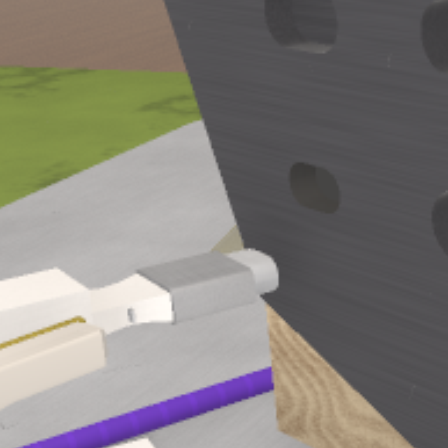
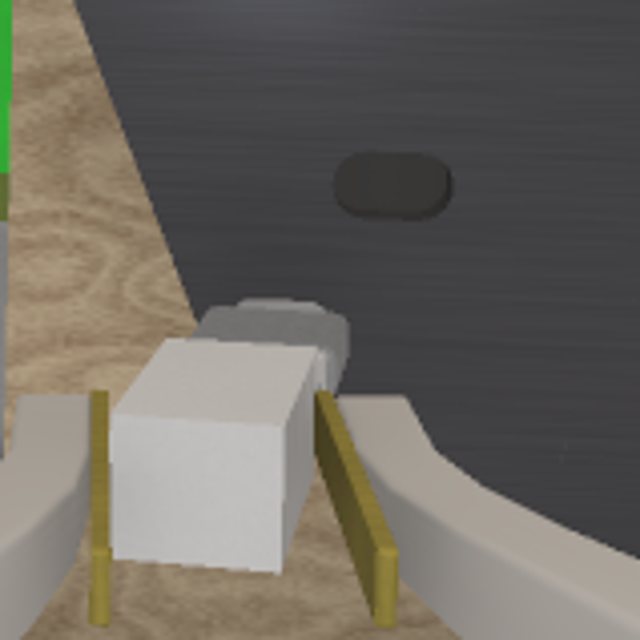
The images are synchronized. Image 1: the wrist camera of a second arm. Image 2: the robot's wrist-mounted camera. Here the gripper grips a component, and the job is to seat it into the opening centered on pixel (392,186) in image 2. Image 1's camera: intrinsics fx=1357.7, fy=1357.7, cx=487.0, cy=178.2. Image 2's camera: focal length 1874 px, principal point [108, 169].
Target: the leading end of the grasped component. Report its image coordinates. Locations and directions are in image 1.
[263, 268]
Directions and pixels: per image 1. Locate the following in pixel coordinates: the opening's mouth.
[314, 187]
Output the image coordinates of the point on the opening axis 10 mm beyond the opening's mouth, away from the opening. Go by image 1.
[267, 201]
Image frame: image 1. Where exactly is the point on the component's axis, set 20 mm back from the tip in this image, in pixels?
[160, 294]
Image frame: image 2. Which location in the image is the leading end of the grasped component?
[281, 325]
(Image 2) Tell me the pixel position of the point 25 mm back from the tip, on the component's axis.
[253, 380]
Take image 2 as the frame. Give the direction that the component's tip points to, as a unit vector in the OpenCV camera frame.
[0.21, -0.16, 0.96]
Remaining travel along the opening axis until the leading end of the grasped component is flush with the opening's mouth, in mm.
4 mm
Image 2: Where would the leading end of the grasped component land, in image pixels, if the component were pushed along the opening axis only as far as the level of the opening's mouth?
[280, 317]
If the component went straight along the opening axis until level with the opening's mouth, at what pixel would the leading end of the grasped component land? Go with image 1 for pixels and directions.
[279, 263]
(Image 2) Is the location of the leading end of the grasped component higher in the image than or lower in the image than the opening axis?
lower
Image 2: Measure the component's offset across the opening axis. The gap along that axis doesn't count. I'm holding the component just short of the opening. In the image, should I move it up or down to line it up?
up
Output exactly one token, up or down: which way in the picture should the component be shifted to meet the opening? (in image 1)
up
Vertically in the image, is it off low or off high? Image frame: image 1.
Low
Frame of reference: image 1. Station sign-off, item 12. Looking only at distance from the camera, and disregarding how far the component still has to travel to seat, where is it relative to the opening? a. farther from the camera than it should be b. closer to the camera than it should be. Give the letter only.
a
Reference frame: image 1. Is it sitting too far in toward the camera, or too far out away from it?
Too far out away from it
